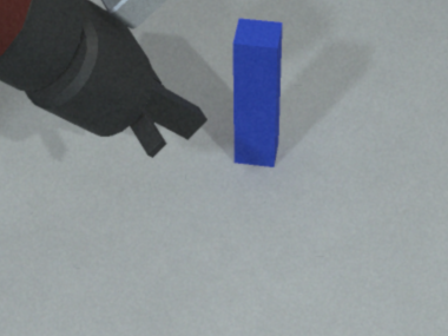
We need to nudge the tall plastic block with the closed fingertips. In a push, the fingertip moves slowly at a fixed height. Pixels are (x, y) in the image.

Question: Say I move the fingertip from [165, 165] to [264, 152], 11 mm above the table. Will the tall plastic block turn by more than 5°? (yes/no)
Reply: yes
